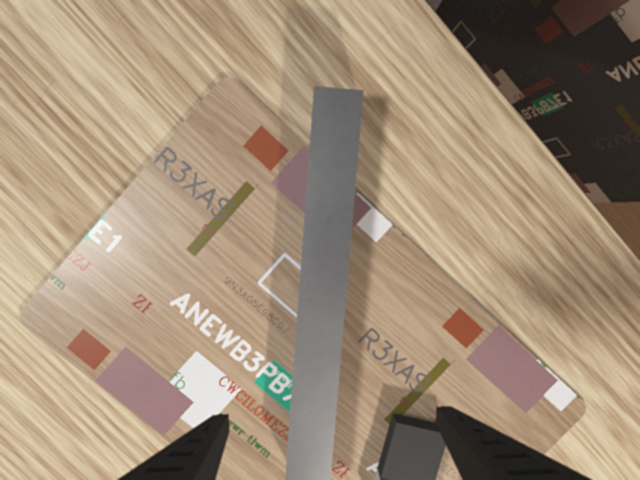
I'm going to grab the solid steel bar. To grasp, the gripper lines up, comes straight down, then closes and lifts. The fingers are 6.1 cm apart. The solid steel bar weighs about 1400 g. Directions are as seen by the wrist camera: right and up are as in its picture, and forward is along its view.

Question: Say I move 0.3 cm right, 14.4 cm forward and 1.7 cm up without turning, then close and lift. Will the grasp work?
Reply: Yes.
